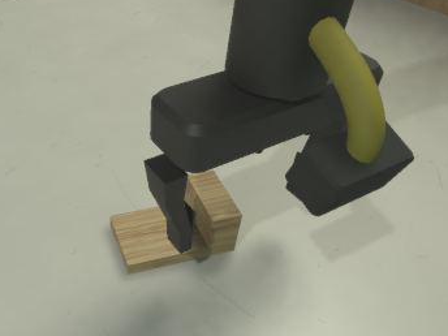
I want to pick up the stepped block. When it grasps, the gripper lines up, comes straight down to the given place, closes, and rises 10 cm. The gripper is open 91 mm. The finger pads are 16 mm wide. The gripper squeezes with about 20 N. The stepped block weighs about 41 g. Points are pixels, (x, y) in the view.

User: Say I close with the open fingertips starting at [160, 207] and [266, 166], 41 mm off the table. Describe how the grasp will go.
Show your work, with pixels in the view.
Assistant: Way in: clear.
Between the pads: nothing. They close 5 mm short of it.
Answer: The fingers miss it, and close on air.
